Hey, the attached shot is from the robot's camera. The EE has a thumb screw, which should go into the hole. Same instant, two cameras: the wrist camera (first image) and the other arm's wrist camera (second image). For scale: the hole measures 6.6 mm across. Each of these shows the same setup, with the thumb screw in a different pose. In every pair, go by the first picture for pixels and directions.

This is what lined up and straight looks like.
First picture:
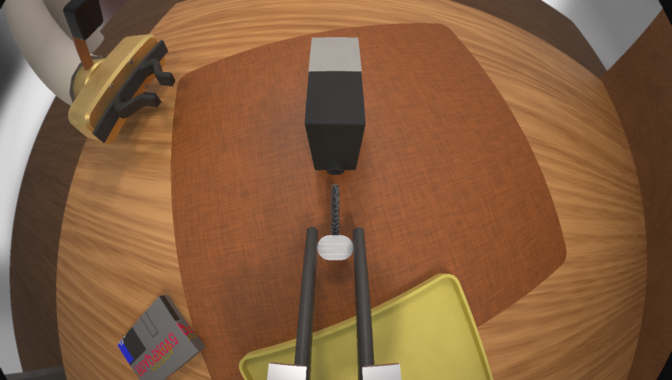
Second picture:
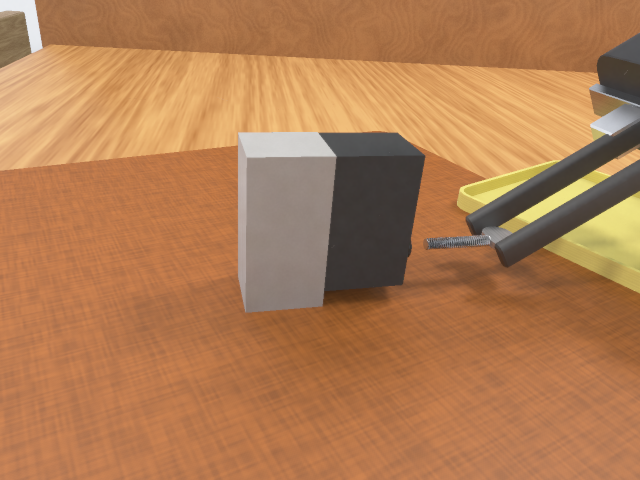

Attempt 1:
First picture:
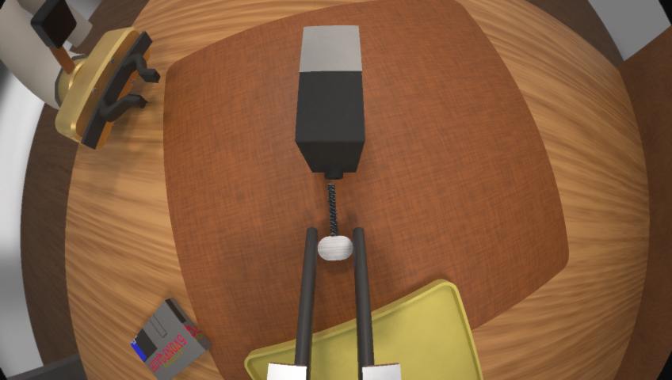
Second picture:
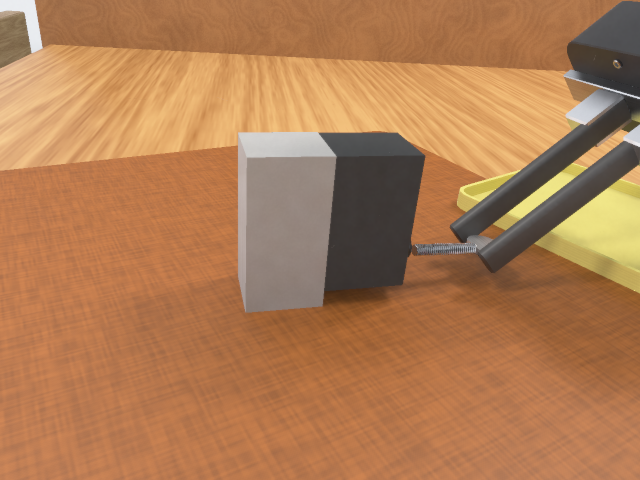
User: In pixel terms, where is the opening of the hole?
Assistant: [333, 178]
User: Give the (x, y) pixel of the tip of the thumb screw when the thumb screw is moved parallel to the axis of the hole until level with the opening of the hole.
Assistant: [331, 178]
